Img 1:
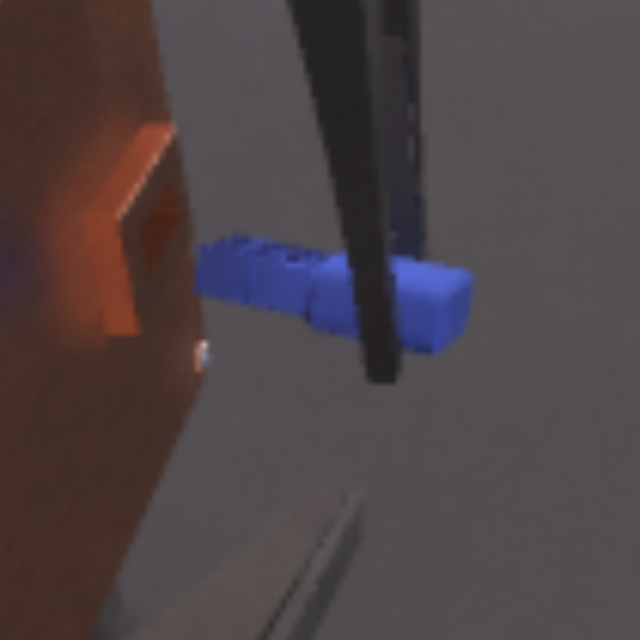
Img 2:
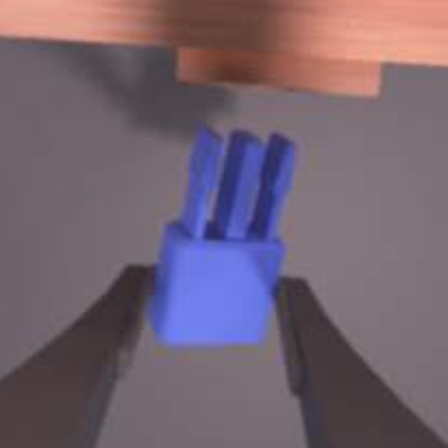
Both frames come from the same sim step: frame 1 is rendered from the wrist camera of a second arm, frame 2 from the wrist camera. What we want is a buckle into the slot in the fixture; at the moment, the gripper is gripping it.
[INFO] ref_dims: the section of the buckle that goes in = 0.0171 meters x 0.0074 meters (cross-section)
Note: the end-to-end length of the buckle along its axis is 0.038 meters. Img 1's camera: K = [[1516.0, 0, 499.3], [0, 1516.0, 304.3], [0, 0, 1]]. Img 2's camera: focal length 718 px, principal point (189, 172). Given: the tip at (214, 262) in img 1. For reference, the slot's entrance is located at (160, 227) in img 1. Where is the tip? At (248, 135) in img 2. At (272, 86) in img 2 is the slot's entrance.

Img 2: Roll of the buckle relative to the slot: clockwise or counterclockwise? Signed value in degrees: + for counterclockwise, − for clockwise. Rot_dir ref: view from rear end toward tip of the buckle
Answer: -23.7
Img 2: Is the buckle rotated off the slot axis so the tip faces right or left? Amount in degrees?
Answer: 7.9° right
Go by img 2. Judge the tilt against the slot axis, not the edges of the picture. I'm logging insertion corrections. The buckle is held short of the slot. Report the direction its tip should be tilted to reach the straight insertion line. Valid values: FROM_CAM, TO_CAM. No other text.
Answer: FROM_CAM
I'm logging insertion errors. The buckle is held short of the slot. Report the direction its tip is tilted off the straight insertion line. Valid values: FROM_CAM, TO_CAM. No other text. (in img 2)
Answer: TO_CAM
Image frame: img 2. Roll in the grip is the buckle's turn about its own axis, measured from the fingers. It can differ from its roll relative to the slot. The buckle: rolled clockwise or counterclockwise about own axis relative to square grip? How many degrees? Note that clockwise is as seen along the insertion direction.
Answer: 23.2° clockwise
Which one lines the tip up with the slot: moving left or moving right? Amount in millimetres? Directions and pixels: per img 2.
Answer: 3.3 mm right
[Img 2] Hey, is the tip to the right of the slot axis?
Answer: No
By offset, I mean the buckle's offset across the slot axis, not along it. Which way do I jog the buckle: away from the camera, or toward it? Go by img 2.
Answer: toward
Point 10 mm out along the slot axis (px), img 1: (224, 228)
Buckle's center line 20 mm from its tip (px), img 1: (340, 289)
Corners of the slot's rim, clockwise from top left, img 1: (172, 176), (179, 221), (147, 280), (138, 233)
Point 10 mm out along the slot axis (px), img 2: (267, 147)
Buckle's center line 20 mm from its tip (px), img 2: (224, 242)
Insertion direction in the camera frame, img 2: [0.07, -0.98, -0.17]
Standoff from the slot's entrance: 8.7 mm
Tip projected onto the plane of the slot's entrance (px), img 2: (252, 83)
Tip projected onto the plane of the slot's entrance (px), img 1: (158, 261)
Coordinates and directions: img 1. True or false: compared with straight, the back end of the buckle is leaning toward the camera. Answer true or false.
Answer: true
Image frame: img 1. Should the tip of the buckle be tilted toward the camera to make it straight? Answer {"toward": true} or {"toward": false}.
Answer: {"toward": true}
